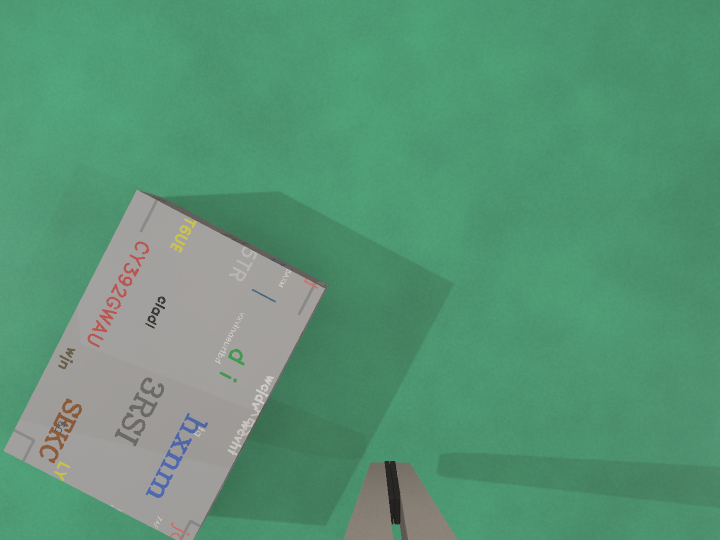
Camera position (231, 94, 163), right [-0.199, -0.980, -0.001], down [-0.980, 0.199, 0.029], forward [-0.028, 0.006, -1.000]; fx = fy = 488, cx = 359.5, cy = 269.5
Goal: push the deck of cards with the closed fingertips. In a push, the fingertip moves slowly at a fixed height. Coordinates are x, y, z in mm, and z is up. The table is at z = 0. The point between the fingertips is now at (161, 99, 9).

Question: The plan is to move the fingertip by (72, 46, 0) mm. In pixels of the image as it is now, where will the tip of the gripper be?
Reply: (201, 279)

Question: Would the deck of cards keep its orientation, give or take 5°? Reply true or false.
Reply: false
